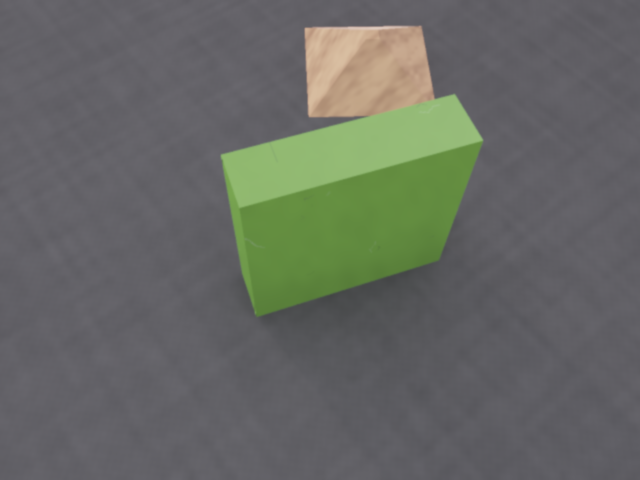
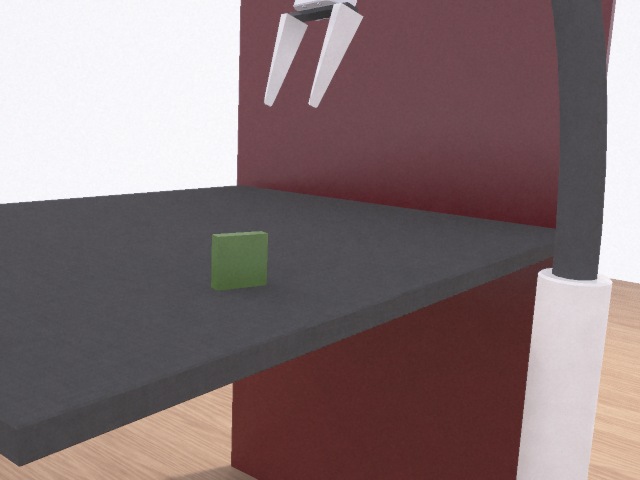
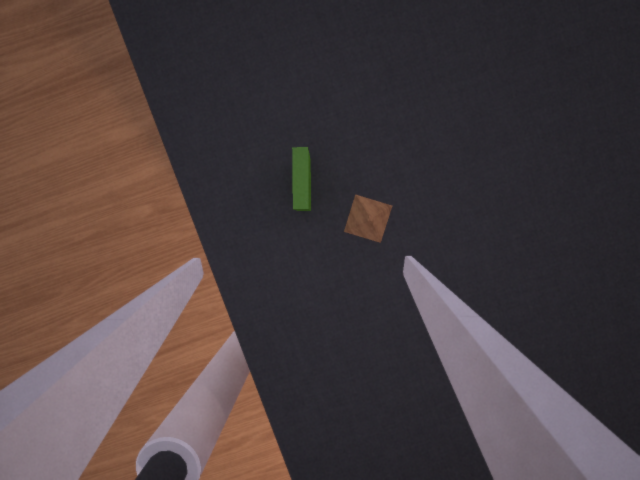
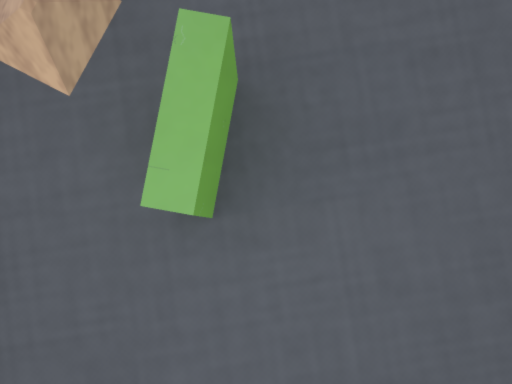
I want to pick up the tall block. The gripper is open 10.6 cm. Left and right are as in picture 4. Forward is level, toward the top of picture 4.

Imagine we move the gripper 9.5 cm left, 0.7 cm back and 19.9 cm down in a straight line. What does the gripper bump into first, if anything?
Nothing
